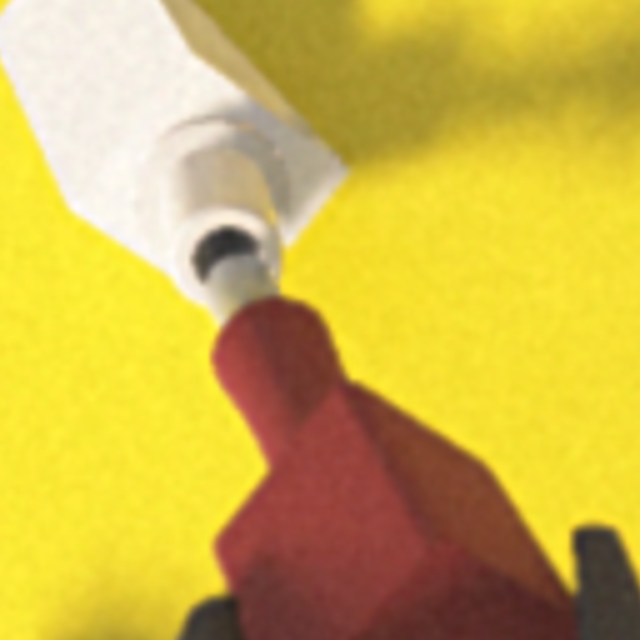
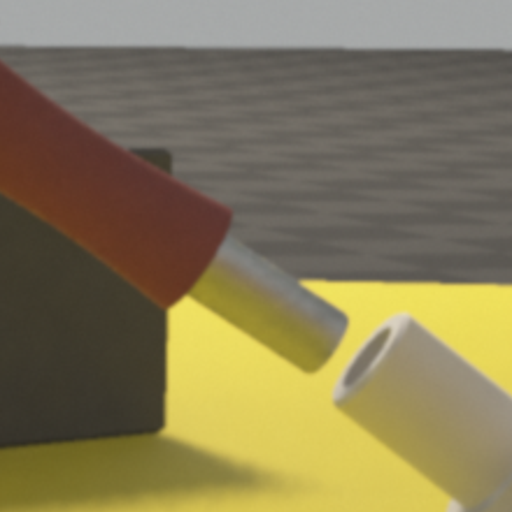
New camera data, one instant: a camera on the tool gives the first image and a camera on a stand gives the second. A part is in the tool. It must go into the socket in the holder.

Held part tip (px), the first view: [238, 286]
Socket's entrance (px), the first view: [228, 259]
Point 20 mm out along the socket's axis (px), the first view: [254, 372]
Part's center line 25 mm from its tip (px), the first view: [314, 433]
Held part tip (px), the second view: [328, 345]
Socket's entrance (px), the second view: [367, 357]
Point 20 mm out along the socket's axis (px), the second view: [160, 195]
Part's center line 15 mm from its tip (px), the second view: [166, 238]
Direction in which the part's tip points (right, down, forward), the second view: [0.81, 0.54, 0.25]
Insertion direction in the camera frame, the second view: [0.77, 0.61, 0.17]
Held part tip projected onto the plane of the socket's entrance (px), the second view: [357, 367]
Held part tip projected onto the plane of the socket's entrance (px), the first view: [235, 272]
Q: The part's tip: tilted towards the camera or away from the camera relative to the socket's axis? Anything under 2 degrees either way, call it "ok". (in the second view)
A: Away
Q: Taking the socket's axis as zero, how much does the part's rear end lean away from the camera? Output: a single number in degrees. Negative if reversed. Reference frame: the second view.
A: -4
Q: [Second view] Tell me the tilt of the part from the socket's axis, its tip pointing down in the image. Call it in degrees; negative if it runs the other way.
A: -5
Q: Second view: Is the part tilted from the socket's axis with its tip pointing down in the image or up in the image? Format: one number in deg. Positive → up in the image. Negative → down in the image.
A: 5
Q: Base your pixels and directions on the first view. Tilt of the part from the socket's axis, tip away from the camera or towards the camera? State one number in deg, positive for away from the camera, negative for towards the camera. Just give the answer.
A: -1
